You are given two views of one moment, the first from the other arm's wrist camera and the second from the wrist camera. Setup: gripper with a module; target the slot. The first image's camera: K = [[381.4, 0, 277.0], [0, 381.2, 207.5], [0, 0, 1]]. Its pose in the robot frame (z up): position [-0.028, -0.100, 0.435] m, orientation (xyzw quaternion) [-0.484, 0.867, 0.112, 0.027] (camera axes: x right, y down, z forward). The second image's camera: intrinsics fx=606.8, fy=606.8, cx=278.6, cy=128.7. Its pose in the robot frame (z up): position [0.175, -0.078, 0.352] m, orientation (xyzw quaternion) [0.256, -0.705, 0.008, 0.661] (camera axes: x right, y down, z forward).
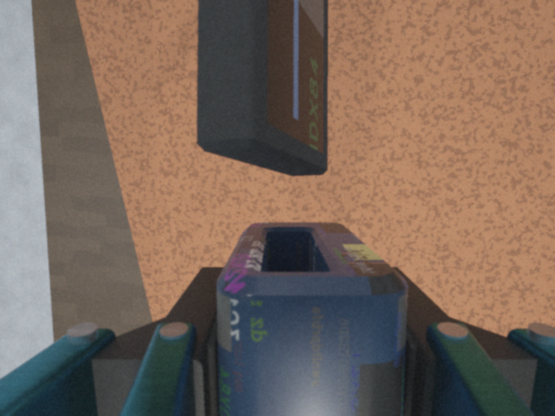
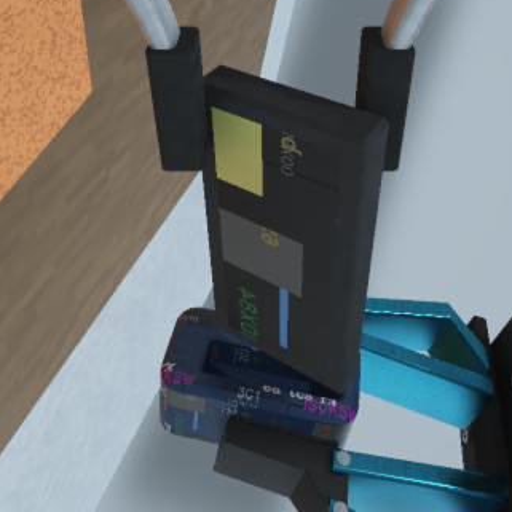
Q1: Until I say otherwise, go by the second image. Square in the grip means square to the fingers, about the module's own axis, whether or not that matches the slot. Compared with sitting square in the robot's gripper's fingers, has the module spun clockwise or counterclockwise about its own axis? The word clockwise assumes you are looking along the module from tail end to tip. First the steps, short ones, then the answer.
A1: Across its tip, its midline runs from x=228, y=316 to x=346, y=379
Square in the fingers, that would run from x=215, y=346 to x=353, y=346
So it's rolled about 32° clockwise
=> clockwise
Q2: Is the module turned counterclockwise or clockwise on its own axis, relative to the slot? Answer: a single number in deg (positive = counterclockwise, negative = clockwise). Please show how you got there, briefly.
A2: Across its tip, its midline runs from x=228, y=316 to x=346, y=379
Matched to the slot, that would run from x=217, y=338 to x=354, y=355
So it's rolled about 23° clockwise
=> -23
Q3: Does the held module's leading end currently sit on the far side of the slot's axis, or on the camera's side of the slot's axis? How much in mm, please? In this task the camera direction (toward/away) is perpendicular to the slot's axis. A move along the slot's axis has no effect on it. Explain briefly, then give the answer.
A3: The second image: tip at x=284, y=346, slot at x=274, y=367
The first image: tip at x=275, y=165, slot at x=291, y=243
Let g be the gap along the axis, d the offset away from the second image's camera, and s the offset to the right in the second image
s ≈ 1.7 mm
In the second image it looks 6.6 mm out along the axis: 0.54 g + 0.84 d - 0.01 s = 6.6
In the first image it looks 17.1 mm out along the axis: 0.98 g - 0.2 s = 17.1
Solving: g = 17.8 mm, d = -3.6 mm
=> camera's side, 3.6 mm
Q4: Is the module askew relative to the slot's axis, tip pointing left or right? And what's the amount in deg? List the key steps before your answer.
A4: Tip at x=284, y=346
50 mm back along its center line: x=285, y=231
If it were straight, that would be at x=310, y=235
The difference has a component of 25.0 px left
At about 3.82 px/mm, that's 25.0 / 3.82 = 6.5 mm
Its tail end leans asin(6.5 / 50) = 7° that way, so its tip points right
=> right, 7 degrees
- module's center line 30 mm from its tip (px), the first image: x=276, y=31
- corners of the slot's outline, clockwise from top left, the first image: x=266, y=227, x=310, y=227, x=334, y=270, x=259, y=270
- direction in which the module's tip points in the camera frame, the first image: [0.00, 1.00, -0.03]
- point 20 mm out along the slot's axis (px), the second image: x=282, y=331
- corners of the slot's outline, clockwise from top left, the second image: x=210, y=336, x=344, y=364, x=342, y=399, x=201, y=369
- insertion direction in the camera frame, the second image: [-0.13, 0.79, 0.60]
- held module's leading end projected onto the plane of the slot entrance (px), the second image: x=277, y=377
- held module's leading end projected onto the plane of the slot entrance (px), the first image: x=276, y=244
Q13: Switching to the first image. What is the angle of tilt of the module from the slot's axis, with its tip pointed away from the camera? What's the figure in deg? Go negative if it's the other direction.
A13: -8
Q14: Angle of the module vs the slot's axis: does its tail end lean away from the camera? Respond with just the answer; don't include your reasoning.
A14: yes
